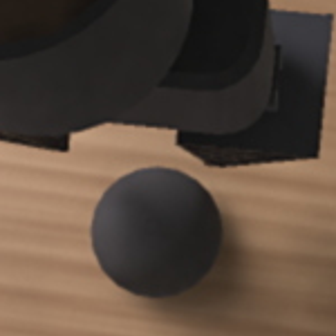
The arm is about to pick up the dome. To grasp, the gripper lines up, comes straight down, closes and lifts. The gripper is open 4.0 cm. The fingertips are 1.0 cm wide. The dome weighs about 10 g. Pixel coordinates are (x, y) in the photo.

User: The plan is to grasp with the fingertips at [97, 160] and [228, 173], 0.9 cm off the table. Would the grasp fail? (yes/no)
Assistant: yes
